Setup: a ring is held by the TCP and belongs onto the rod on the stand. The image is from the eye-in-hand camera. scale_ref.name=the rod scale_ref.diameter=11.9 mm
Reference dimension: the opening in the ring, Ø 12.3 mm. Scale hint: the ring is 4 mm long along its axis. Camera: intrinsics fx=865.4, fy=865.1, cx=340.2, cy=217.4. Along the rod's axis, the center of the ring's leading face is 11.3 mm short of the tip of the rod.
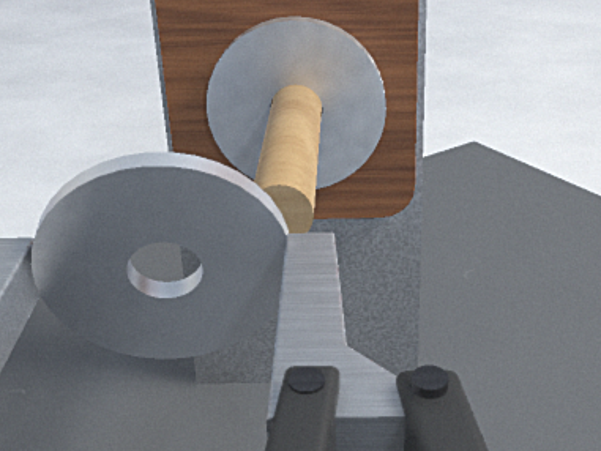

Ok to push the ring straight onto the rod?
No. Tilt the ring's tail end 10° left and 9° to the near side, pivoting on its leading end. Shift the ring 17.3 mm right and 7.1 mm to the near side. Then slide it straight on.
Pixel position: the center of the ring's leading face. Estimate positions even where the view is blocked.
(166, 255)
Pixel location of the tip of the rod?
(280, 214)
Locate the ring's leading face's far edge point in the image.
(144, 340)
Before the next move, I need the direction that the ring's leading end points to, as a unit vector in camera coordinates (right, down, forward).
[-0.11, -0.62, 0.78]
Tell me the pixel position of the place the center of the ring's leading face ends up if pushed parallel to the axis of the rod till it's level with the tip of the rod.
(177, 224)
